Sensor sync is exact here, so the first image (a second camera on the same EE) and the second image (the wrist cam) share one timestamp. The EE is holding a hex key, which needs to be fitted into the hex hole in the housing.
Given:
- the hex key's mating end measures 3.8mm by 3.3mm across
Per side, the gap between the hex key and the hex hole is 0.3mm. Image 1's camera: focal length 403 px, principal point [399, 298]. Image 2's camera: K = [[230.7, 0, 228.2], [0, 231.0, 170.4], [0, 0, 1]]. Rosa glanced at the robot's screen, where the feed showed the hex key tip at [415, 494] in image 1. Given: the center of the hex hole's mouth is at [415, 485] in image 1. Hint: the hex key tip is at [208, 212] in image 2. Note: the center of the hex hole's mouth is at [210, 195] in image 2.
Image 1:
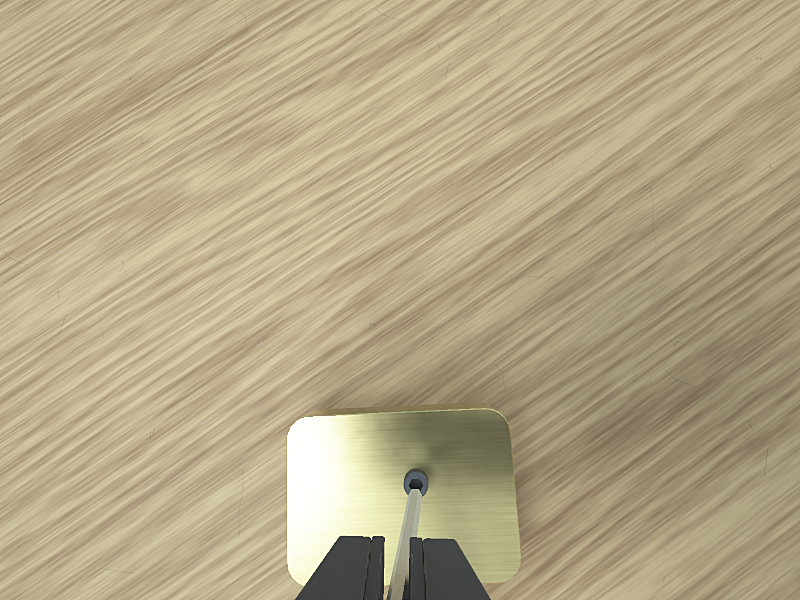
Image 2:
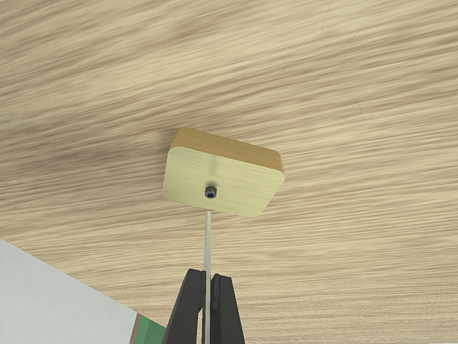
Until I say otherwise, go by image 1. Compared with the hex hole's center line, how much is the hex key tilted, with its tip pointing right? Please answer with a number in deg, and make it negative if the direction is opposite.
2.6
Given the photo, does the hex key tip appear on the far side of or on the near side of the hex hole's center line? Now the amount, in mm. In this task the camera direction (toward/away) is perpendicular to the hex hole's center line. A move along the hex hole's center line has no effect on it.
Near side, 1.1 mm
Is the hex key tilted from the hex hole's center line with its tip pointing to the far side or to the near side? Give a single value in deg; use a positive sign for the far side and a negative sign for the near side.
-4.9
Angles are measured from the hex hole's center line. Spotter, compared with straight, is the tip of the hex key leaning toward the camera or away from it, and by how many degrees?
Toward the camera, 4.9°
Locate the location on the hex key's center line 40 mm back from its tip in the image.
[399, 588]
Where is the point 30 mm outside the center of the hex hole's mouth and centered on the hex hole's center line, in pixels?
[413, 524]
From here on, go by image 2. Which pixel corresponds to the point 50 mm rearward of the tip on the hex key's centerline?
[206, 301]
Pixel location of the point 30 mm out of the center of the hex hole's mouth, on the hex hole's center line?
[206, 237]
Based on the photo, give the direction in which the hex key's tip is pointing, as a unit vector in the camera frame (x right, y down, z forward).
[-0.05, -0.66, 0.75]
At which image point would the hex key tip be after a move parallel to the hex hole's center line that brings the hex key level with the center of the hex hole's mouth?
[209, 196]
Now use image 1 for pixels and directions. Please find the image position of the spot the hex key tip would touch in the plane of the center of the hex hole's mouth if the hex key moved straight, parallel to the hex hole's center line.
[416, 481]
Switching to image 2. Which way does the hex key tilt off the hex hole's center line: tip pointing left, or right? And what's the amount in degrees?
Left, 3.9 degrees
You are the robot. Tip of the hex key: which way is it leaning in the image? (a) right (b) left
b
